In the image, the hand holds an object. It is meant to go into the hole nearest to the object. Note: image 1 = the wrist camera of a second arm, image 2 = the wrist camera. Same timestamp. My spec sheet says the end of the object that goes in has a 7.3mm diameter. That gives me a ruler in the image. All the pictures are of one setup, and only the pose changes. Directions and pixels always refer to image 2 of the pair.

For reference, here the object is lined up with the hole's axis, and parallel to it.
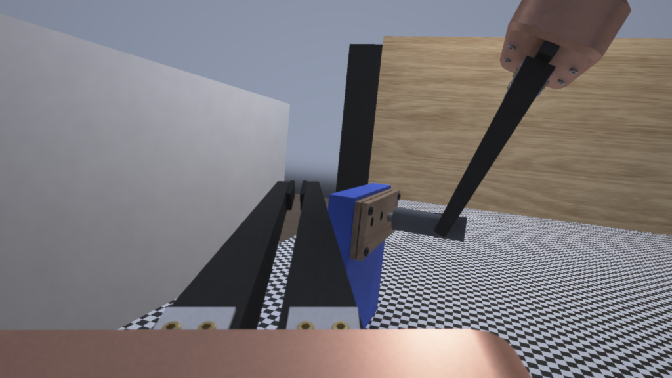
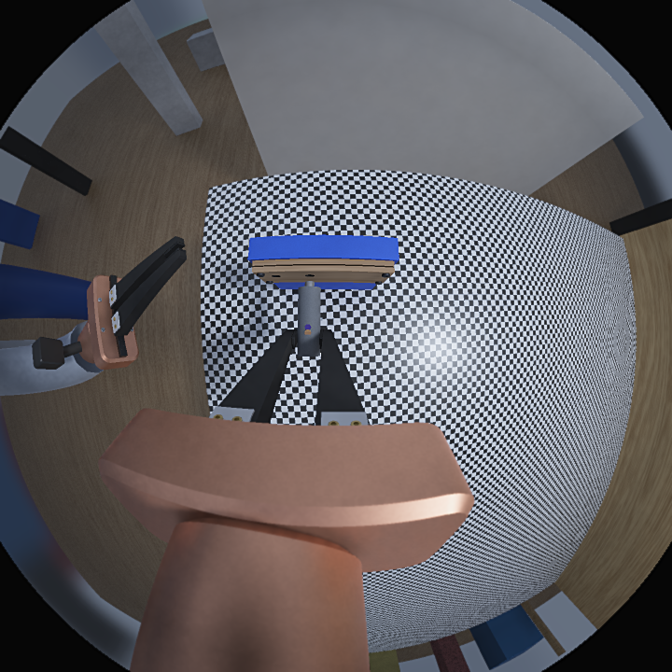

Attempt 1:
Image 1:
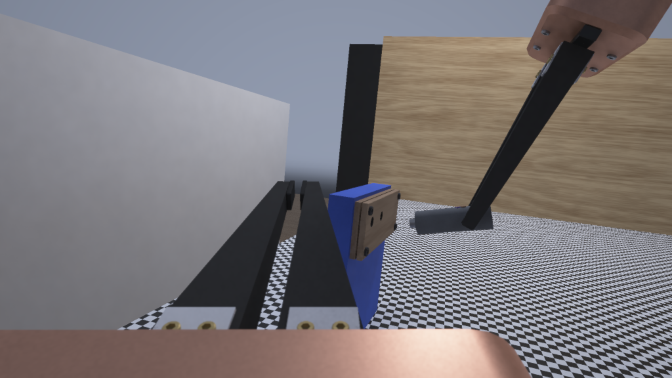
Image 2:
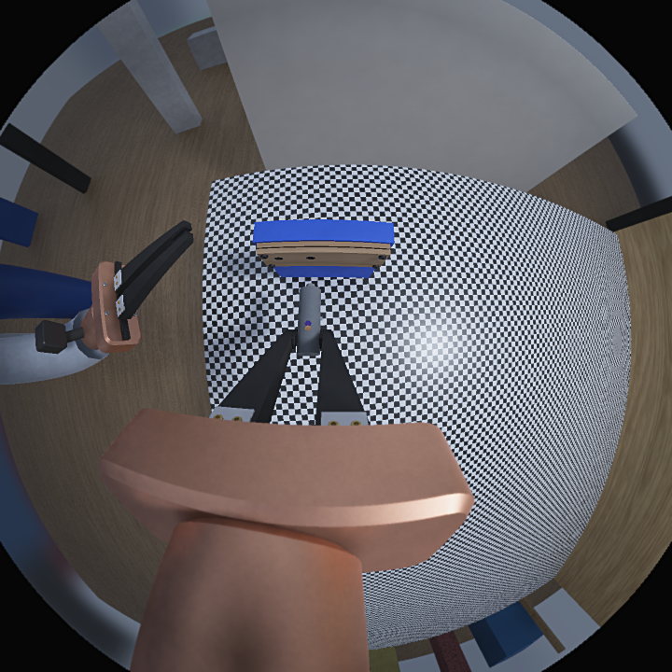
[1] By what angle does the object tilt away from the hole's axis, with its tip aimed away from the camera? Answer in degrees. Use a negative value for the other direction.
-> 14
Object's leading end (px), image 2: (310, 285)
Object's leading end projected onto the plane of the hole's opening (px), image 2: (311, 258)
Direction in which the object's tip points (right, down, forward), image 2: [0.00, -0.97, 0.24]

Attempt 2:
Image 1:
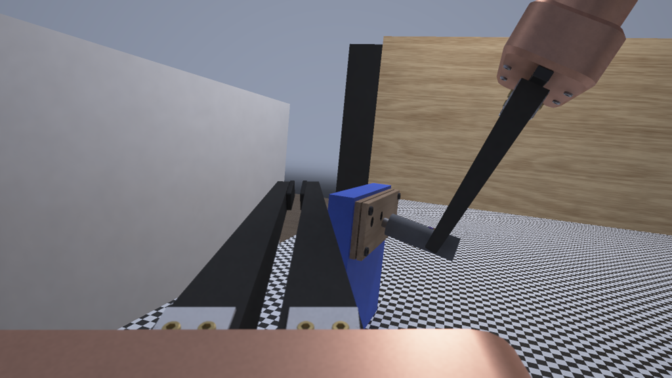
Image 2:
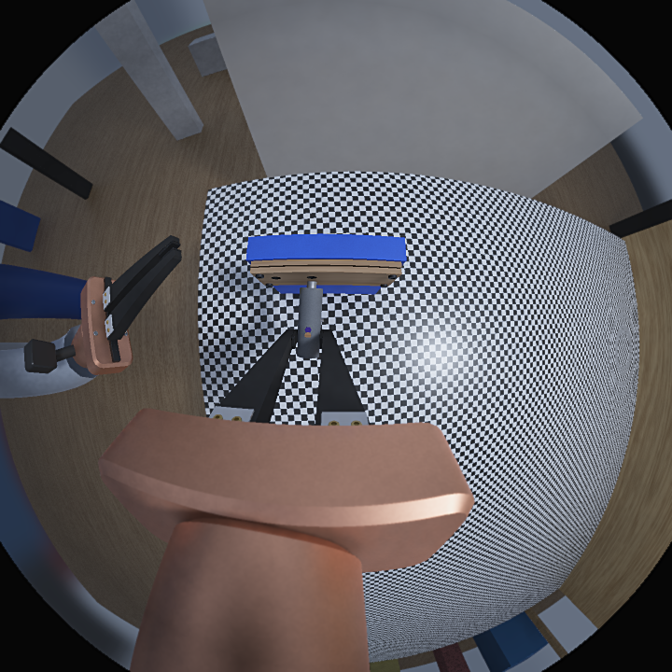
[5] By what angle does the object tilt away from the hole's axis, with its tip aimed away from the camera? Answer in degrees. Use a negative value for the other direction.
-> -11
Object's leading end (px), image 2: (311, 281)
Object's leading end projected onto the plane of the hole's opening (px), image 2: (312, 279)
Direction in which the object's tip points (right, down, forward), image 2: [0.07, -0.98, -0.16]
